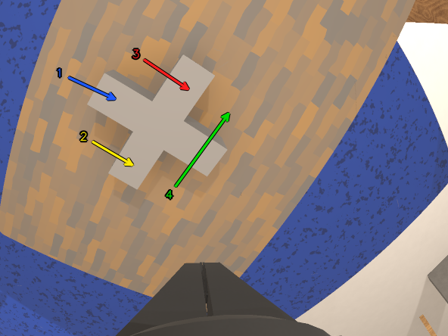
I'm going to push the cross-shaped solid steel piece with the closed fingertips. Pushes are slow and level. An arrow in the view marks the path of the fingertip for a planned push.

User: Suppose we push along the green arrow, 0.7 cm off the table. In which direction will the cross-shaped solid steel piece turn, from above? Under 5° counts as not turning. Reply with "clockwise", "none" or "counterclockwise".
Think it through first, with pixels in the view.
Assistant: The push goes from (175, 186) to (228, 113).
In the view, it goes mostly up.
The center of mass is at (159, 121).
The push's line passes right of the center of mass.
Pushing up, right of the center of mass, turns it counterclockwise.
Answer: counterclockwise
